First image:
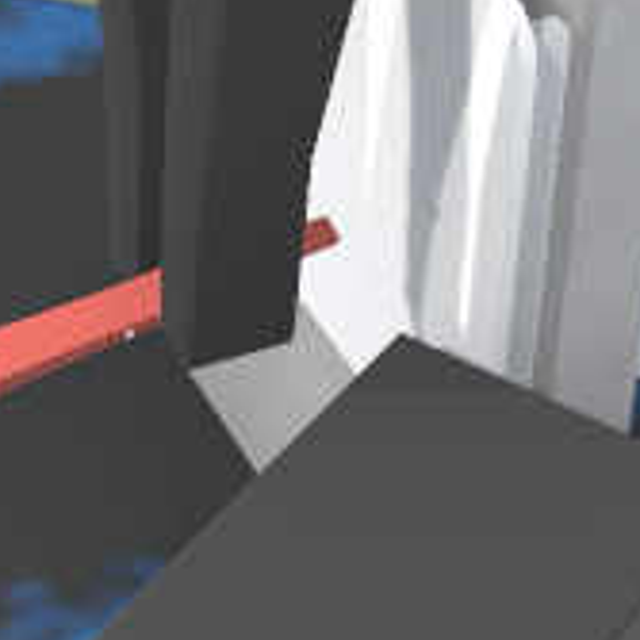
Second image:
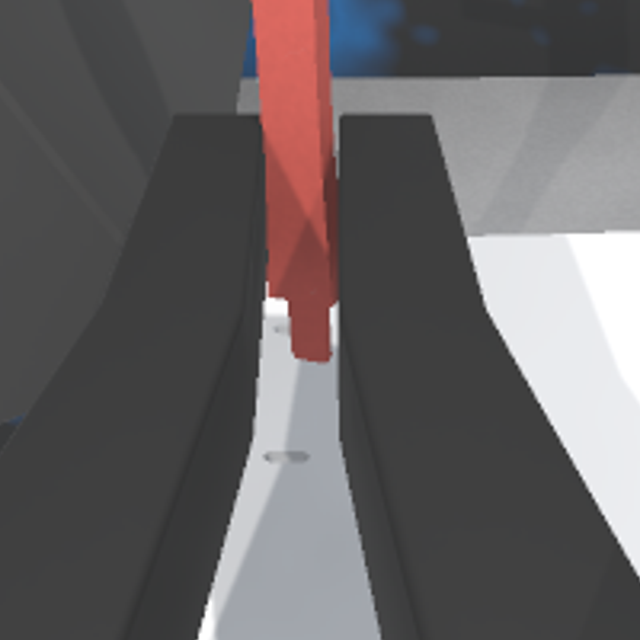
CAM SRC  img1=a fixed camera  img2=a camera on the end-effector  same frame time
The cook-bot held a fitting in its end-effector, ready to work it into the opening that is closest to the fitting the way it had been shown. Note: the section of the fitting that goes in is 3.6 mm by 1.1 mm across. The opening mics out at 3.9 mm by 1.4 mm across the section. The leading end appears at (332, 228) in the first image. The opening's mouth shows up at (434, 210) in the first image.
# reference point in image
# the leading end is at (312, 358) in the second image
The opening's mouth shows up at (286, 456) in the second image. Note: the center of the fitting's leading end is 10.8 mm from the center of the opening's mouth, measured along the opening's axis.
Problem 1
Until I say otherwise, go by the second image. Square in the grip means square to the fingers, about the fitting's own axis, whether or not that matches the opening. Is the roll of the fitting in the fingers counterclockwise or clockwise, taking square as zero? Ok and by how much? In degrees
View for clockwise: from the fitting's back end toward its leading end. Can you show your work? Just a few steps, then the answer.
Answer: Across its leading end, its midline runs from (295, 355) to (328, 361)
Square in the fingers, that would run from (294, 358) to (330, 357)
So it's rolled about 21° clockwise
Answer: Clockwise, 21°
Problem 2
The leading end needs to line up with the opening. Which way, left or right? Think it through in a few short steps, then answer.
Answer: Leading end at (312, 358), opening at (286, 456)
Gap along the axis ≈ 10.8 mm
Pushed straight in, it lands at (314, 449)
Its miss has a component of 28.7 px right
Scale that way ≈ 11.32 px/mm
Offset = 28.7 / 11.32 = 2.5 mm
Answer: Left
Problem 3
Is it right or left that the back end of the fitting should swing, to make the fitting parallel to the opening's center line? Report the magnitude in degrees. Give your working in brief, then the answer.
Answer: Leading end at (312, 358)
20 mm back along its center line: (298, 143)
If it were straight, that would be at (306, 157)
The difference has a component of 7.3 px left
At about 12.98 px/mm, that's 7.3 / 12.98 = 0.6 mm
Its back end leans asin(0.6 / 20) = 2° that way, so its leading end points right
Answer: Right, 2°
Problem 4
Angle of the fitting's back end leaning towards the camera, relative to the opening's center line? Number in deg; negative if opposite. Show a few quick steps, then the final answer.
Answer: Leading end at (312, 358)
20 mm back along its center line: (298, 143)
If it were straight, that would be at (306, 157)
The difference has a component of 15.4 px farther from the camera
At about 6.66 px/mm, that's 15.4 / 6.66 = 2.3 mm
Its back end leans asin(2.3 / 20) = 7° that way, so its leading end points closer to the camera
Answer: -7
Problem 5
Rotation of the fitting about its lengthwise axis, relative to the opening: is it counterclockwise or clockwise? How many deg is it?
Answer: Clockwise, 20°
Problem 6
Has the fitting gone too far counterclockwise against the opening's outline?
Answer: No
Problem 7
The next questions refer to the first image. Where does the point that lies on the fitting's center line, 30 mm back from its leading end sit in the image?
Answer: (76, 330)
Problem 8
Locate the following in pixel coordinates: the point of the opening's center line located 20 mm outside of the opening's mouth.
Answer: (264, 256)
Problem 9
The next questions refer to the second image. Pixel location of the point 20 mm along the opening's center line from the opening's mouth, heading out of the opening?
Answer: (278, 278)
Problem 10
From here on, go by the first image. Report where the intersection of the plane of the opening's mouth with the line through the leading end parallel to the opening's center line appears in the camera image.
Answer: (422, 204)
